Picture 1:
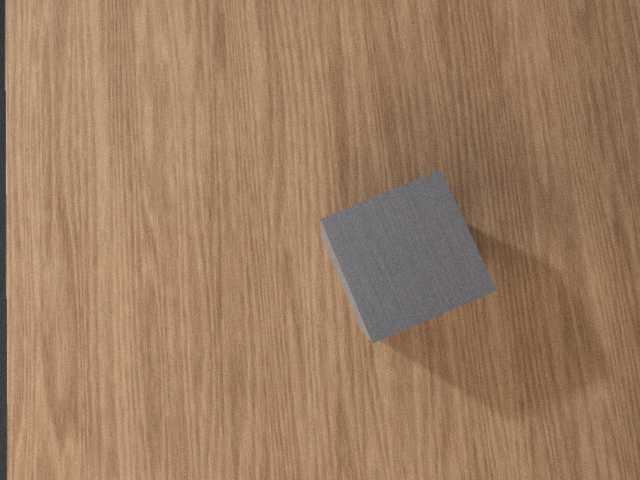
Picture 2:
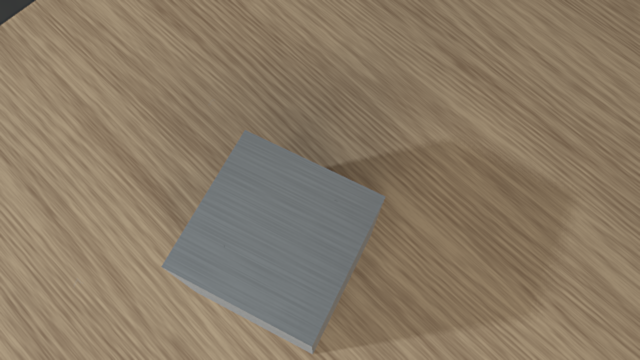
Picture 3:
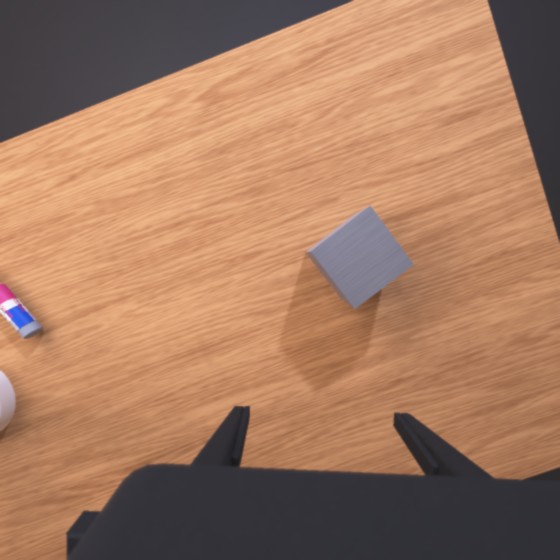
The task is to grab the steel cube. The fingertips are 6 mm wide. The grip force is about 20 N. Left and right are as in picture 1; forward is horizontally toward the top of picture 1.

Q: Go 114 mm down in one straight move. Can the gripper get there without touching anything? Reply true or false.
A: true
